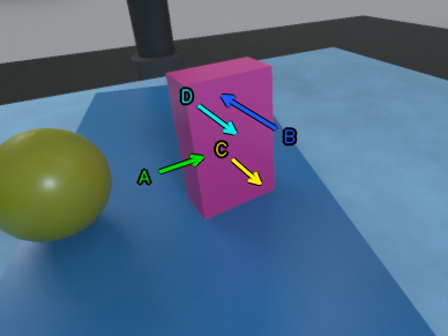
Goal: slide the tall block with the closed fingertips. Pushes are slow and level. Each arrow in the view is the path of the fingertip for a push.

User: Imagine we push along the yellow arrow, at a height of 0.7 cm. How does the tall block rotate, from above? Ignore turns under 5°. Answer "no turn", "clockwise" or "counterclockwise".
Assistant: clockwise
